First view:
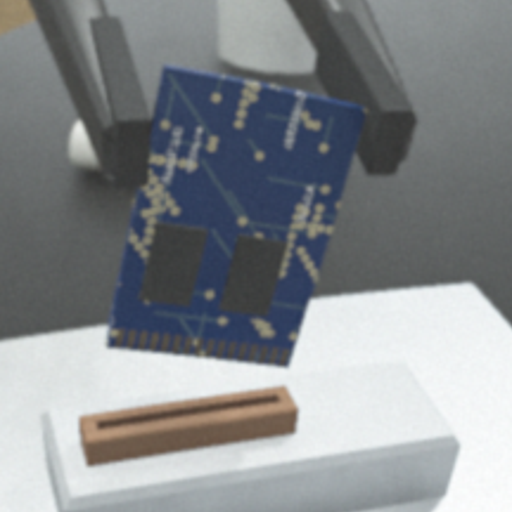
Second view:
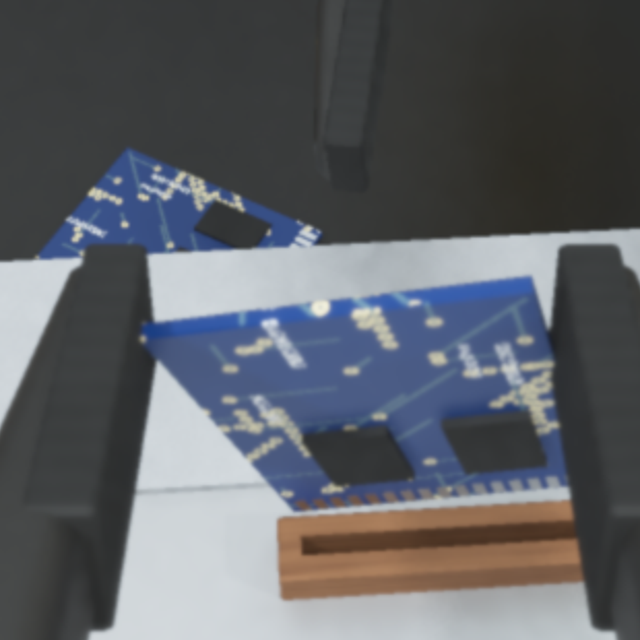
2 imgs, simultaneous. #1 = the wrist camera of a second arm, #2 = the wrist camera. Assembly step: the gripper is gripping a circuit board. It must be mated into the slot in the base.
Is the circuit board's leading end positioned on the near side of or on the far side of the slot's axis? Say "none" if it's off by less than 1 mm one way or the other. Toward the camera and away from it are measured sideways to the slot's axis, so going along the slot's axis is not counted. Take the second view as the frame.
none
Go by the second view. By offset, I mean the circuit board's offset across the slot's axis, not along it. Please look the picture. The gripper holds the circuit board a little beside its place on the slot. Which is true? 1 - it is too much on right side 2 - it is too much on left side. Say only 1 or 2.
2
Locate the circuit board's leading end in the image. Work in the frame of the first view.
(199, 357)
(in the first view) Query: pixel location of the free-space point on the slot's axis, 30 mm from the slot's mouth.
(193, 269)
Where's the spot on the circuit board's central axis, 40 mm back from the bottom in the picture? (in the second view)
(355, 349)
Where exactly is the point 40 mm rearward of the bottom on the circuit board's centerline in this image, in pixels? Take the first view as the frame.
(256, 137)
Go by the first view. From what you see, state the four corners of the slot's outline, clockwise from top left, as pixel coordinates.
(95, 421), (277, 393), (281, 402), (97, 430)
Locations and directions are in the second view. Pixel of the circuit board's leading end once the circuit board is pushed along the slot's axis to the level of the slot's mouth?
(435, 538)
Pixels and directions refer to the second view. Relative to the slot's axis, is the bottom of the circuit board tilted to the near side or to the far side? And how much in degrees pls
far side, 10°
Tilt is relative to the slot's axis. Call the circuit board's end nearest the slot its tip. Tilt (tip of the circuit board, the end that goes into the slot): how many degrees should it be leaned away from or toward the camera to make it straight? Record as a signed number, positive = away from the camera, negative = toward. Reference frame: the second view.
-10°
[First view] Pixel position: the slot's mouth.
(189, 411)
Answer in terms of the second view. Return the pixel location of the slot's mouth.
(447, 537)
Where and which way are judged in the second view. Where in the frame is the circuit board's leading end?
(440, 492)
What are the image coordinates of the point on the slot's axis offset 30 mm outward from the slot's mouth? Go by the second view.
(462, 409)
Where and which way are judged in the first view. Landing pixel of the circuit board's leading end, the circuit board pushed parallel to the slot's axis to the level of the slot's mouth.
(197, 409)
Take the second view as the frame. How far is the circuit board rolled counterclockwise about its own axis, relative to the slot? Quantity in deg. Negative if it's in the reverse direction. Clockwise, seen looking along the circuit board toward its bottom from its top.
-4
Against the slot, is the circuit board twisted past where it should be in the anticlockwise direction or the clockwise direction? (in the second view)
clockwise
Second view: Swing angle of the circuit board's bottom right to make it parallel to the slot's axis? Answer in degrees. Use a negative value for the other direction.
-12
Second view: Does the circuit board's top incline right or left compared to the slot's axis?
left
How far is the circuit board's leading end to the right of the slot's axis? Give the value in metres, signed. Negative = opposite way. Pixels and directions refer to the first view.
0.0014
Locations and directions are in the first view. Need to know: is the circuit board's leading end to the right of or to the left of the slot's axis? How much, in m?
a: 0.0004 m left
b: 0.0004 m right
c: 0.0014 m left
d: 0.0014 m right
d
